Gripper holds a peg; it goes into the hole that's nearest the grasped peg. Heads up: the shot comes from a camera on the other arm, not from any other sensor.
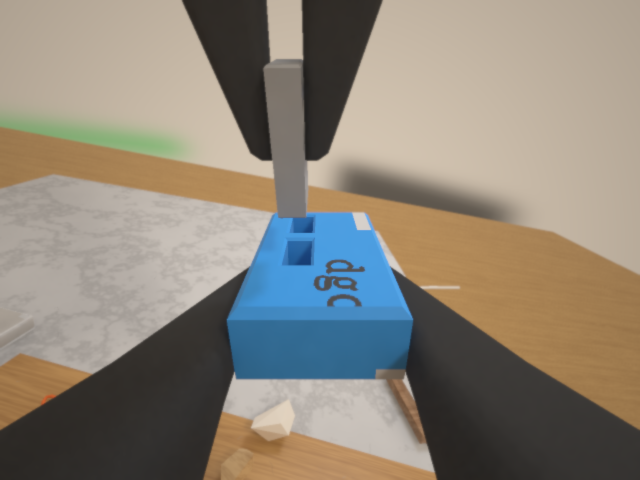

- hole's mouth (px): (297, 250)
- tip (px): (294, 203)
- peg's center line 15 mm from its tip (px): (290, 135)
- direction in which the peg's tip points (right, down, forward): [0.01, 0.83, 0.56]
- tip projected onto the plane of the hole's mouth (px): (296, 255)

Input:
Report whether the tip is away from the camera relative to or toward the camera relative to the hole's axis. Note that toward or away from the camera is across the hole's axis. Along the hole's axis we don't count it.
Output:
toward

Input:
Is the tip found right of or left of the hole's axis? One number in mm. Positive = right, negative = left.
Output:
-0.5

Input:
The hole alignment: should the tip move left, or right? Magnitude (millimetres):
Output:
0.5 mm right

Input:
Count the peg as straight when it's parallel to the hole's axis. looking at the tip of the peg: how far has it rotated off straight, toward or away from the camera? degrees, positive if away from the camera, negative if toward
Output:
+10°

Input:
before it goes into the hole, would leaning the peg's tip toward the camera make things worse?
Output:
no

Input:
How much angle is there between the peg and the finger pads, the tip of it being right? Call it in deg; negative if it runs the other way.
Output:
0

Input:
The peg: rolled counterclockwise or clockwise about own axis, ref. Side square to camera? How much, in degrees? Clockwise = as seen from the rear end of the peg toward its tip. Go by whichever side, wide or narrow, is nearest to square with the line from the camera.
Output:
6° clockwise

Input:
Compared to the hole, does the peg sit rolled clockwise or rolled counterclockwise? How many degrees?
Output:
0°
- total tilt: 10°
